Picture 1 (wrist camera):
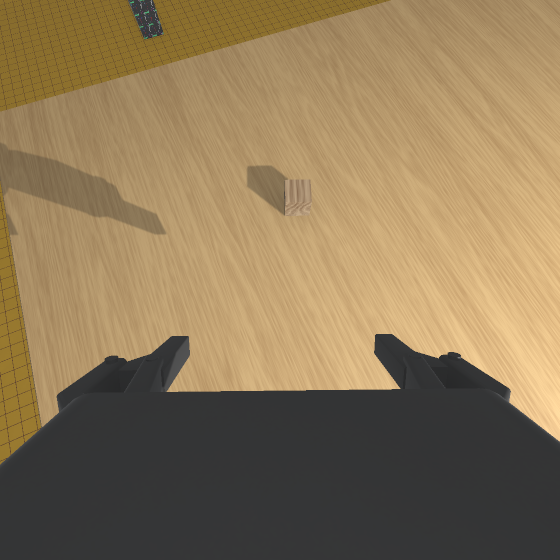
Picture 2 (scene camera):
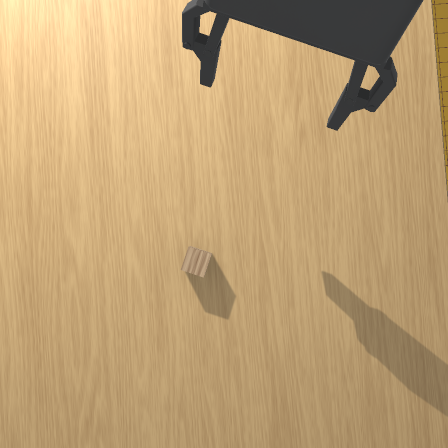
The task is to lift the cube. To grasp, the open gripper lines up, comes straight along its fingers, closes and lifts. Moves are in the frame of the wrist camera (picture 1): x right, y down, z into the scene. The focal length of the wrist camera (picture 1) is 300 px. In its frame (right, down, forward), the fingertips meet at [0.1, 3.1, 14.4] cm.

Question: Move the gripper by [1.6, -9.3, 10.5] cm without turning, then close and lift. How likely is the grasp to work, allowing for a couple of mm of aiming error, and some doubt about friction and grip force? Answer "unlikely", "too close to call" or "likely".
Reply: too close to call

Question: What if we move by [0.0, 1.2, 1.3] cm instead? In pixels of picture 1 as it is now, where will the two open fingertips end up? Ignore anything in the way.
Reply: [196, 362] and [366, 361]

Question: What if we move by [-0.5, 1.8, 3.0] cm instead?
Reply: [197, 365] and [350, 363]
